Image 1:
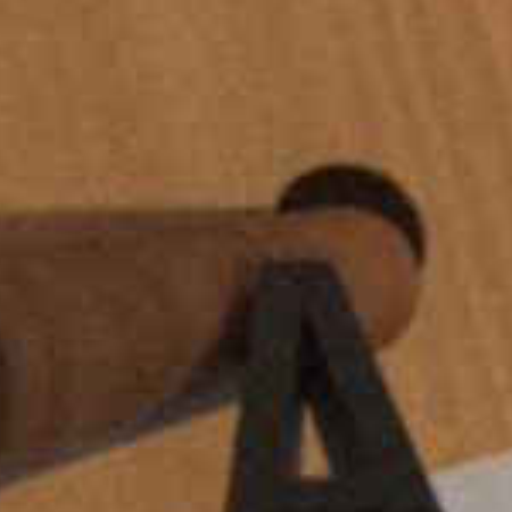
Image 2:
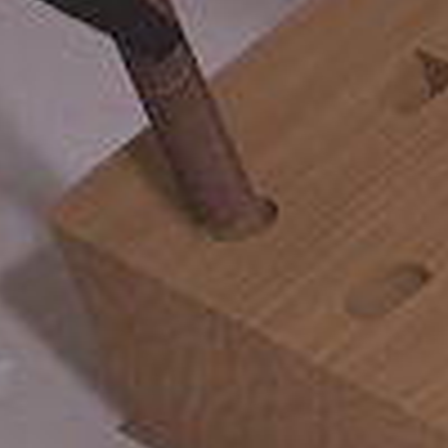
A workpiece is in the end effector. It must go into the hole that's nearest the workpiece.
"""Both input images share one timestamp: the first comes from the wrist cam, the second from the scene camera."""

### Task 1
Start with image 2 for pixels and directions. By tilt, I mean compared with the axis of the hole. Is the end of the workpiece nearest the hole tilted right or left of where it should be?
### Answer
right
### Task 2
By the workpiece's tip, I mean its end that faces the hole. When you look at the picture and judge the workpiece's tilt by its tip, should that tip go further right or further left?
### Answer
The tip should go further left.
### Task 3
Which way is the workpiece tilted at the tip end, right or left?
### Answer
Right
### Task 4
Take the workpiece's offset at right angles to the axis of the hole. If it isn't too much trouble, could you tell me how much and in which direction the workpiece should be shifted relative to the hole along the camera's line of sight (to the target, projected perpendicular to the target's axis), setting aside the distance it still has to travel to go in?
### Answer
0.8 mm away from the camera
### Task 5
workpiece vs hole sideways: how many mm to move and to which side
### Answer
2.1 mm, right
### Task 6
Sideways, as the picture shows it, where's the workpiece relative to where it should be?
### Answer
Too far left
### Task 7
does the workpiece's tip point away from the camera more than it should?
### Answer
no
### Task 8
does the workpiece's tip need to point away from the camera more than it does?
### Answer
yes
